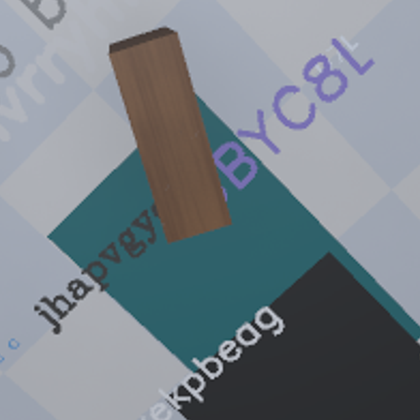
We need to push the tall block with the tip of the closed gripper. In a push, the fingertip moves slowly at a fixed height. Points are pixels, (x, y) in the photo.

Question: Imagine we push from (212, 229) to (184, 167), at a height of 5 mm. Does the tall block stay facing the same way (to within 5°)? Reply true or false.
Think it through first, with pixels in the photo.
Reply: In the photo, it goes mostly up.
The center of mass is at (166, 127). Projected to the push's height, it's at (161, 116).
The push's line passes through the center of mass.
Pushing up, through the center of mass, slides it with almost no turn.
Answer: true
